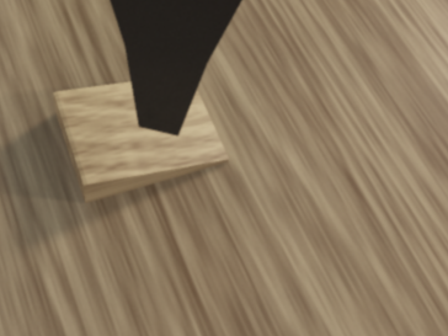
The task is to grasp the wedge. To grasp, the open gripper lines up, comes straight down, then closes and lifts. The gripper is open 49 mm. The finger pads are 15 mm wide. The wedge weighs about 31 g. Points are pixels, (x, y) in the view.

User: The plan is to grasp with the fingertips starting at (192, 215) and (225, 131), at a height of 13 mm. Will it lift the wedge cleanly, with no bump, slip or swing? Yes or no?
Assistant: No
